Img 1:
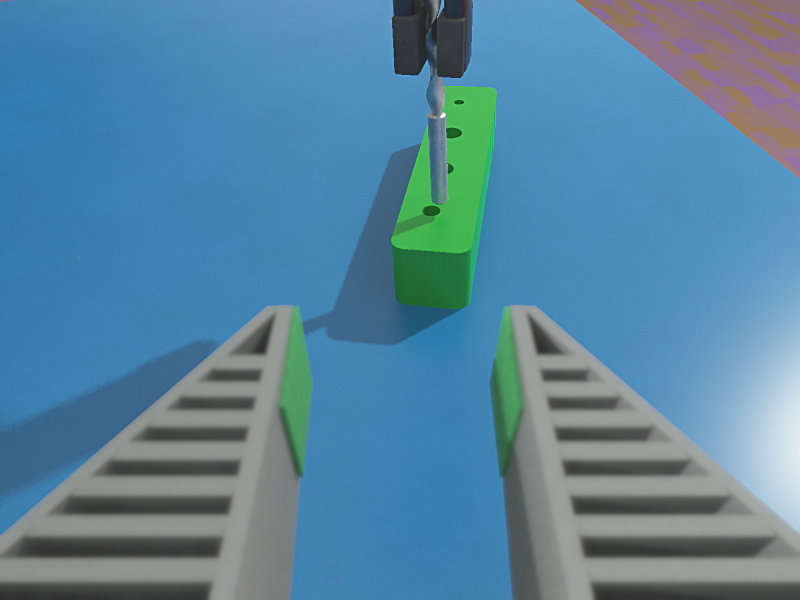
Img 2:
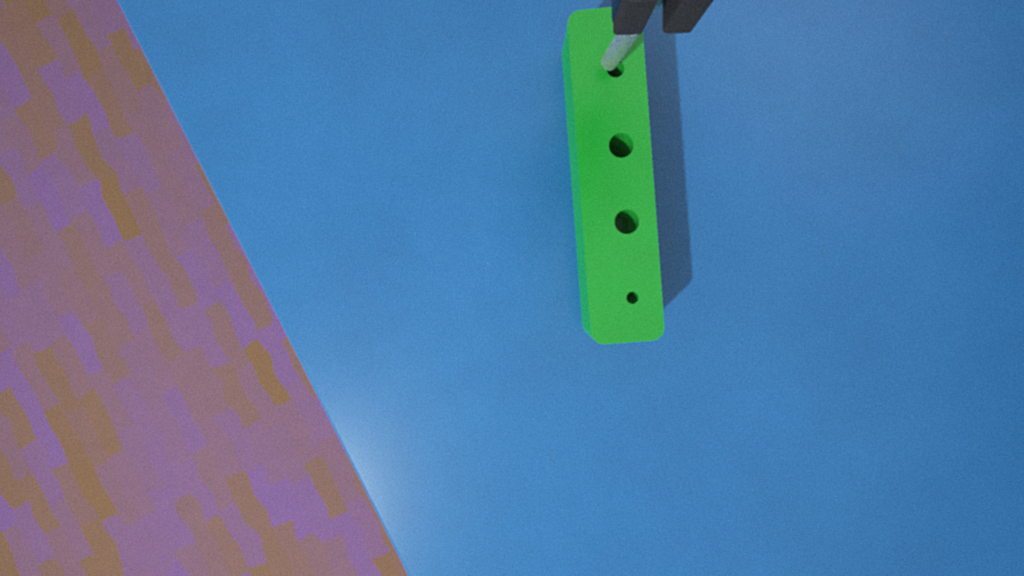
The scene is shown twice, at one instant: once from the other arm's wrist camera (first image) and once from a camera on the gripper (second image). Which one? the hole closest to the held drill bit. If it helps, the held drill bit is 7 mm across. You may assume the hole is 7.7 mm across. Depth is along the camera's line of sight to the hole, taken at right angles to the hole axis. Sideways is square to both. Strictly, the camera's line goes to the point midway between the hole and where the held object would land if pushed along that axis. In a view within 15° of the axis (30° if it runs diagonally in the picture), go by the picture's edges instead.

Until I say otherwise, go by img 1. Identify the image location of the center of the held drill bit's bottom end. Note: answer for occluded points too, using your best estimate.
(439, 201)
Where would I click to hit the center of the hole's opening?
(431, 210)
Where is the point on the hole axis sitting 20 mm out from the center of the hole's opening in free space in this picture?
(430, 169)
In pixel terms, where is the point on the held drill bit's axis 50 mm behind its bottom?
(434, 80)
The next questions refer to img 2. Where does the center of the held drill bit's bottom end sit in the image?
(609, 62)
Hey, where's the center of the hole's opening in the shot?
(615, 68)
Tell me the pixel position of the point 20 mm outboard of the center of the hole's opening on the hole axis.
(625, 47)
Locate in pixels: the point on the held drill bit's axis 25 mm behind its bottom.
(624, 38)
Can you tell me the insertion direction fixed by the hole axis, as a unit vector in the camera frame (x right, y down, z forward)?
[0.03, -0.02, 1.00]
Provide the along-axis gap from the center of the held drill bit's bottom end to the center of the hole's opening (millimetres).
5.4 mm
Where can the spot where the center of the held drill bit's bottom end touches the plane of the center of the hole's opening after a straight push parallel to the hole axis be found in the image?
(606, 67)
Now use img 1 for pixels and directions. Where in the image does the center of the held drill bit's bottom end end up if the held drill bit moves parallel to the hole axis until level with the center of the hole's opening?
(439, 212)
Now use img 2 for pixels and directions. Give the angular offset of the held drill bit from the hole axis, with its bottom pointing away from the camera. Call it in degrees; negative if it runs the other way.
3
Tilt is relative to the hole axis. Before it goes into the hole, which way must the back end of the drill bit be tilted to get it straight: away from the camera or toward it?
The back end must be tilted 3° away from the camera.
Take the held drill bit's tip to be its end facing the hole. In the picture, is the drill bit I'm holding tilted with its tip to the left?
Yes
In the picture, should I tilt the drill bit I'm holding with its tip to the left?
No
